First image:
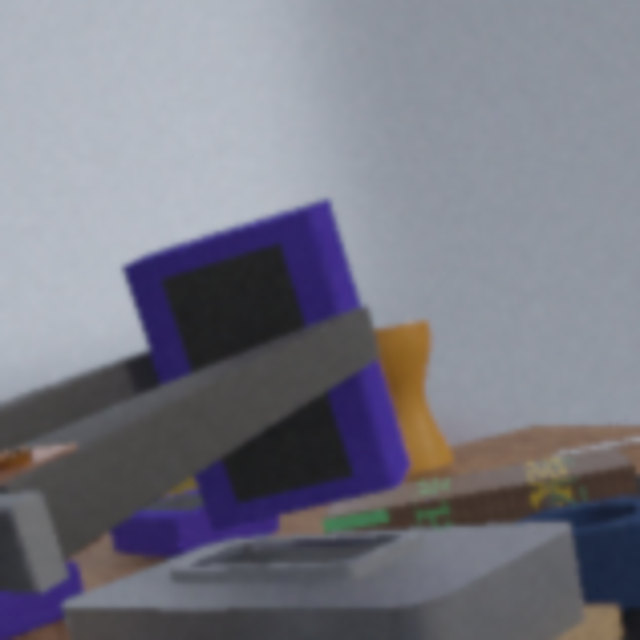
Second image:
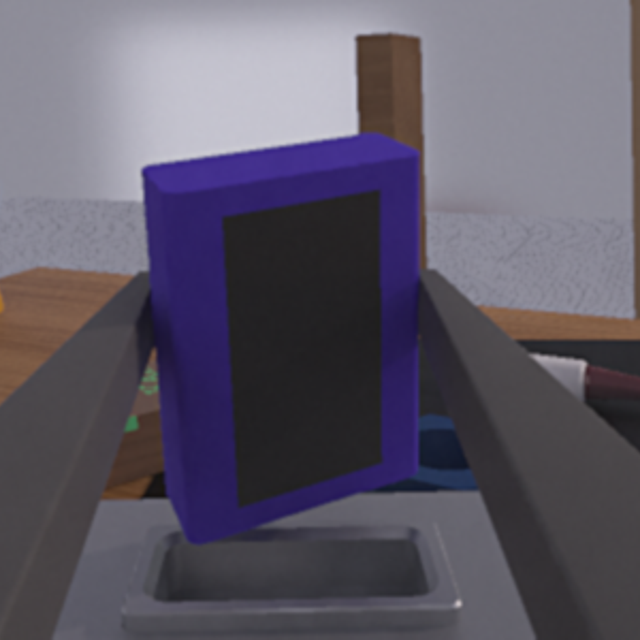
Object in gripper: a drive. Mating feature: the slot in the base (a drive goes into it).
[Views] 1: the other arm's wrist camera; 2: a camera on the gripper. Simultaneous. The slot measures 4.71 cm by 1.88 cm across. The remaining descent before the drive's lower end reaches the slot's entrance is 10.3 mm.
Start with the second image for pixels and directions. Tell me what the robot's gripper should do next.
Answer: Tilt the drive's tail end 11.2° further from the camera, pivoting on its bottom. Turn it 23.2° clockwise, as seen from its tail end. Move the drive 1 mm to the left and 9 mm nearer to the camera. Then guide it straight in.

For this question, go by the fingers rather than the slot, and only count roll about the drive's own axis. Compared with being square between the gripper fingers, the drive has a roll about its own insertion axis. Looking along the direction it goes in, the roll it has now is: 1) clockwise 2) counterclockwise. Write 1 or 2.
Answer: 2

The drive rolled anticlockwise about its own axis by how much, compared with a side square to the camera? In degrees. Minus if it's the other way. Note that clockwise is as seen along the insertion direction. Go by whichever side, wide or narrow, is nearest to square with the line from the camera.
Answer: 22.4
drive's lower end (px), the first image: (311, 496)
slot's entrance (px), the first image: (291, 550)
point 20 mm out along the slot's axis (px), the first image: (274, 463)
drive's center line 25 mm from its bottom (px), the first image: (277, 394)
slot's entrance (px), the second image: (290, 560)
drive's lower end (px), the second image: (293, 480)
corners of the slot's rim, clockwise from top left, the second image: (167, 535), (415, 529), (432, 590), (150, 596)
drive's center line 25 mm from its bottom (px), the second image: (289, 360)
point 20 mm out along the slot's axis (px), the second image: (286, 451)
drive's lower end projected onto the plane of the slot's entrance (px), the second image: (295, 533)
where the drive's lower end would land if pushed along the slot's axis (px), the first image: (319, 540)
